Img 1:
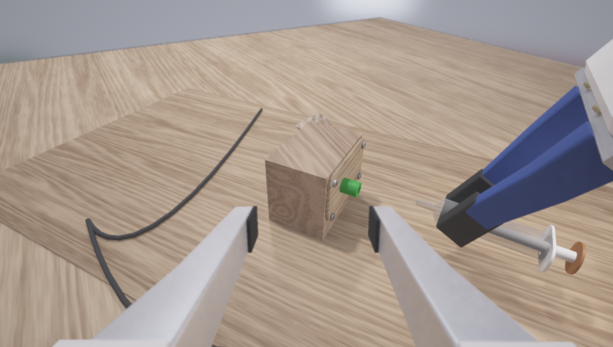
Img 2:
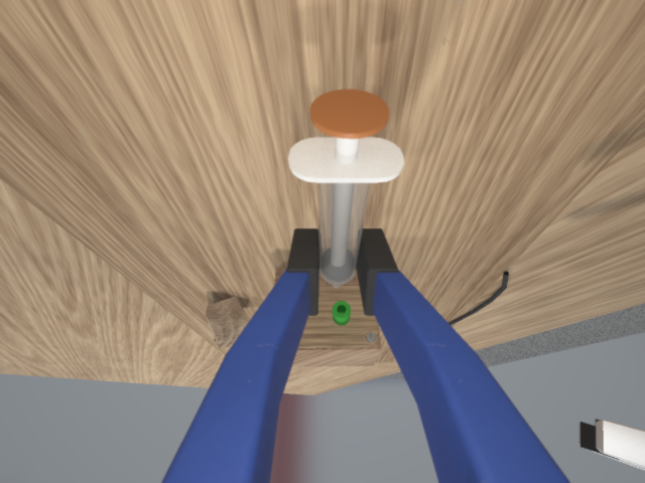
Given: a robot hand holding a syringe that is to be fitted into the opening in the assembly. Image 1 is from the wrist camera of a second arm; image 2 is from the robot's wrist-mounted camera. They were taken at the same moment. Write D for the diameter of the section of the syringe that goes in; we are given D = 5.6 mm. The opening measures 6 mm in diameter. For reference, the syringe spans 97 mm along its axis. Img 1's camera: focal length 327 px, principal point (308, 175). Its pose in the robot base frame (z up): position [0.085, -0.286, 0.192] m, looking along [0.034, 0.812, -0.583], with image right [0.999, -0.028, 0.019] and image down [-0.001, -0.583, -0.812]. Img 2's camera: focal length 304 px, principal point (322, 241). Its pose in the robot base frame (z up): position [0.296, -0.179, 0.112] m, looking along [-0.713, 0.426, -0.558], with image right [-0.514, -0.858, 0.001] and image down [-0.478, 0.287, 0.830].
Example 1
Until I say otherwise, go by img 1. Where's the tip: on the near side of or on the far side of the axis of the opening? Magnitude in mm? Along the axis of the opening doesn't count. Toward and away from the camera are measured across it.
Far side, 1 mm

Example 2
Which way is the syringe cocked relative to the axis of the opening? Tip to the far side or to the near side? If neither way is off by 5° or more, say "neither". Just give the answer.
neither

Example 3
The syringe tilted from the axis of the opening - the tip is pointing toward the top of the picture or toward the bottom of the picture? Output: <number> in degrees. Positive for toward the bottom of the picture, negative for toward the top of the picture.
-2.7

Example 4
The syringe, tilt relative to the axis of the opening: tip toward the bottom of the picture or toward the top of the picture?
Up

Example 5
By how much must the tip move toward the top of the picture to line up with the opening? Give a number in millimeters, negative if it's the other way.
-4

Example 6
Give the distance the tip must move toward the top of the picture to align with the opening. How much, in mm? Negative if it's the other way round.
-4
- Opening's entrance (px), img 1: (359, 190)
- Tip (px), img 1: (416, 201)
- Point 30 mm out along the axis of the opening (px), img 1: (398, 202)
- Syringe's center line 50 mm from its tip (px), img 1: (492, 228)
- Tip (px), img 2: (336, 284)
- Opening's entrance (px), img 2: (341, 309)
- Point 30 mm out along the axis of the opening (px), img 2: (342, 289)
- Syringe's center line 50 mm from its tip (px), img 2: (340, 223)
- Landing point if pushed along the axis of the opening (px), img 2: (336, 313)
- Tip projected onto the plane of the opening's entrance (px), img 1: (360, 184)

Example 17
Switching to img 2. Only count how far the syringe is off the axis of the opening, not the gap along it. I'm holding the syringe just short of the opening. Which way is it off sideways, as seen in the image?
Left.
